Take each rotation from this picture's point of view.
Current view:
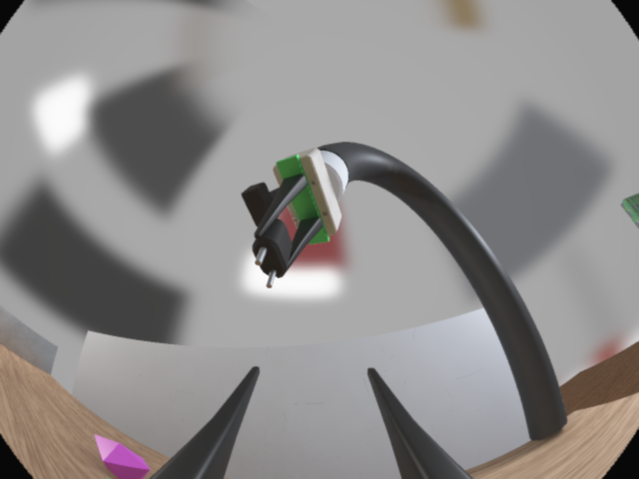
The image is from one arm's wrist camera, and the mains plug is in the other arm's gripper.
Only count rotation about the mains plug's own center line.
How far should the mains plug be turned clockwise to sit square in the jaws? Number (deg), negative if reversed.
-5
